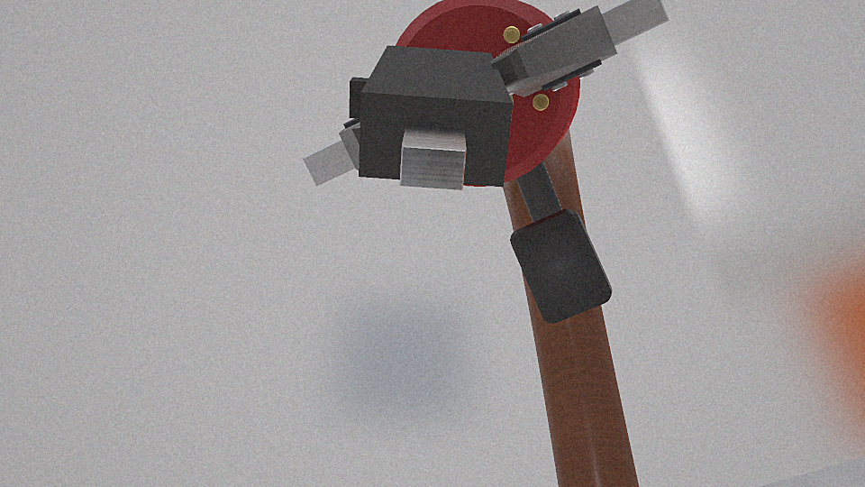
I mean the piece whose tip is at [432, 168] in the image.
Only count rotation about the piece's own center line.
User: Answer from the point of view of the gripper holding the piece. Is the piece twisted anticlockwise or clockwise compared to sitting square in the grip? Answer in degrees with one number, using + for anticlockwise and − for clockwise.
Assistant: 30
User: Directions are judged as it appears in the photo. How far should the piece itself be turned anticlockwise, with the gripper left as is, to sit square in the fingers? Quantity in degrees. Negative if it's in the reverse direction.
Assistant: 30
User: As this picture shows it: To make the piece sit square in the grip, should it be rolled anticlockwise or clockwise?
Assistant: Anticlockwise
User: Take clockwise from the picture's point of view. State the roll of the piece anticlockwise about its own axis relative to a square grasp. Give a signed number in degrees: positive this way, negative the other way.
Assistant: -30
